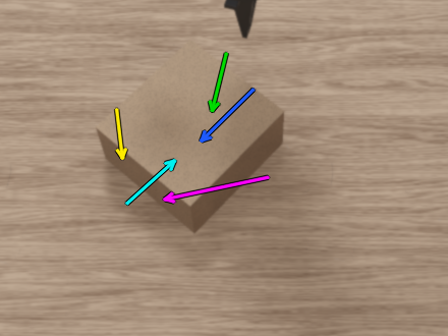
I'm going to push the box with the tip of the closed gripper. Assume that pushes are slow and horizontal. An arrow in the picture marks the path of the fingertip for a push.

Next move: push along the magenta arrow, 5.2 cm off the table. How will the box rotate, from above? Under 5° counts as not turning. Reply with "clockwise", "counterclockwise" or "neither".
clockwise
